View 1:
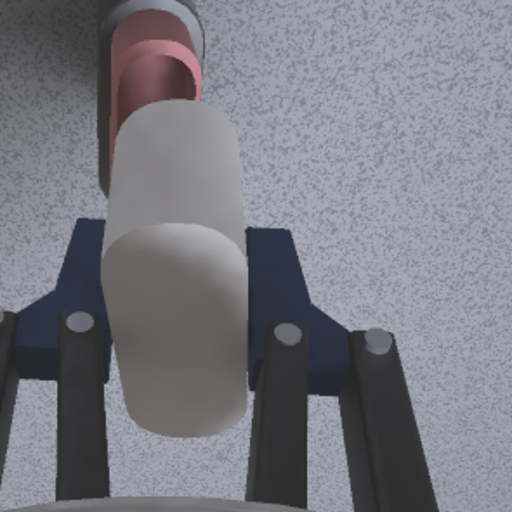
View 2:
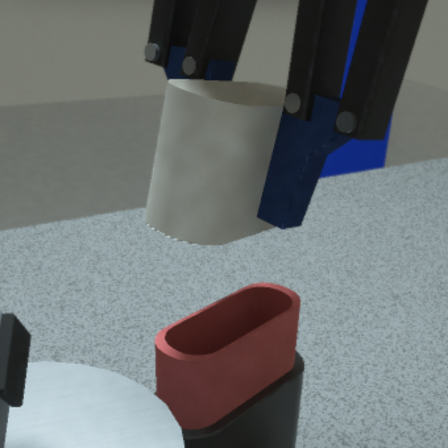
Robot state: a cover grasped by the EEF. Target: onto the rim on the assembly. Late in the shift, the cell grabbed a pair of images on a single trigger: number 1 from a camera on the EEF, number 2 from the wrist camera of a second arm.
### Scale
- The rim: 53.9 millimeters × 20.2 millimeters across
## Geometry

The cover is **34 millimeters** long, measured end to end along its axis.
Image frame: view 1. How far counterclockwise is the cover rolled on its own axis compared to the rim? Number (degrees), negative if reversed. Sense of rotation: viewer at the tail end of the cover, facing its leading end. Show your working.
Across its leading end, its midline runs from (126, 223) to (239, 218)
Matched to the rim, that would run from (125, 218) to (238, 224)
So it's rolled about 7° counterclockwise
So: 7
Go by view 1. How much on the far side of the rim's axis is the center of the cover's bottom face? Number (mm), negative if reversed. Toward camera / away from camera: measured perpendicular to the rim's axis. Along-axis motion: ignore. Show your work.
View 1: leading end at (182, 221), rim at (154, 154)
View 2: leading end at (227, 217), rim at (232, 317)
Let g be the gap along the axis, d the offset away from view 1's camera, and s the offset to the right in view 1
s ≈ 3.9 mm
In view 1 it looks 14.3 mm out along the axis: 0.43 g + 0.9 d - 0.02 s = 14.3
In view 2 it looks 27.9 mm out along the axis: 0.86 g + 0.45 d + 0.25 s = 27.9
Solving: g = 30.6 mm, d = 1.4 mm
So: 1.4
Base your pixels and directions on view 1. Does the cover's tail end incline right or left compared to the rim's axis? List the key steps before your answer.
Leading end at (182, 221)
30 mm back along its center line: (180, 328)
If it were straight, that would be at (197, 307)
The difference has a component of 19.6 px left
At about 5.65 px/mm, that's 19.6 / 5.65 = 3.5 mm
Its tail end leans asin(3.5 / 30) = 7° that way, so its leading end points right
So: Left
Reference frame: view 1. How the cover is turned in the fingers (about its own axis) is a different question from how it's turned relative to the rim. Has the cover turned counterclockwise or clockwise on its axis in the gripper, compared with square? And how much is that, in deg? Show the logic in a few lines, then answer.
Across its leading end, its midline runs from (126, 223) to (239, 218)
Square in the fingers, that would run from (125, 218) to (238, 224)
So it's rolled about 7° counterclockwise
So: Counterclockwise, 7°
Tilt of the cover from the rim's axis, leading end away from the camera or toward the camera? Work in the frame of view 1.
Toward
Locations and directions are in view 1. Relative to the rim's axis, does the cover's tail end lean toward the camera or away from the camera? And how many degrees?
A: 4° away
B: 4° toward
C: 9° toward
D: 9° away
D
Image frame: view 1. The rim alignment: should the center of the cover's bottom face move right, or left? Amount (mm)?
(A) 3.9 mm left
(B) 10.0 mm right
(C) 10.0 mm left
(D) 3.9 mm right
A
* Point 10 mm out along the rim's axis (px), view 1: (156, 173)
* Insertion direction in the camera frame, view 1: [-0.04, -0.61, 0.79]
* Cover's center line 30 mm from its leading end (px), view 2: (251, 110)
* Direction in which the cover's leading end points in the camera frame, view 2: [-0.23, 0.88, 0.42]
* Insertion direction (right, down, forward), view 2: [-0.06, 0.87, 0.50]
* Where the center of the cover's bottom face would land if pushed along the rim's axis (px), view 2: (223, 312)
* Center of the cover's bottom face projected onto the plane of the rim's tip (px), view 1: (170, 156)
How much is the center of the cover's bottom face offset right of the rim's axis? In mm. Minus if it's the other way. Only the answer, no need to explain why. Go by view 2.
-2.7
